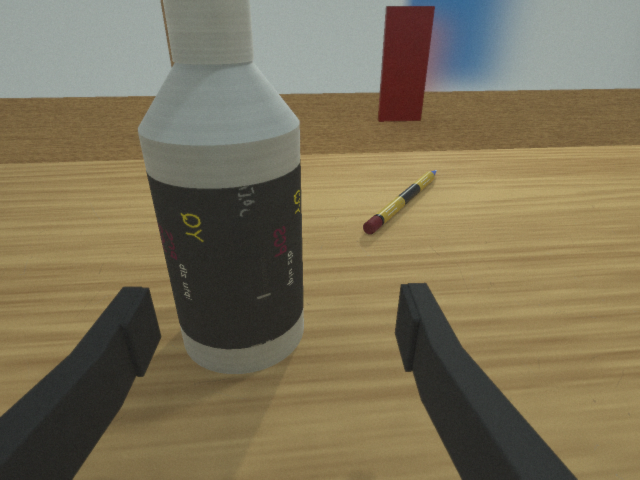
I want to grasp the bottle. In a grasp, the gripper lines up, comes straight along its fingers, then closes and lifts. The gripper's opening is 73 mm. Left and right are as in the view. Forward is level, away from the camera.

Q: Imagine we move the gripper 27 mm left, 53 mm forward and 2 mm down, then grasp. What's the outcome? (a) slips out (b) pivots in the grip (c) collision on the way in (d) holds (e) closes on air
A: d
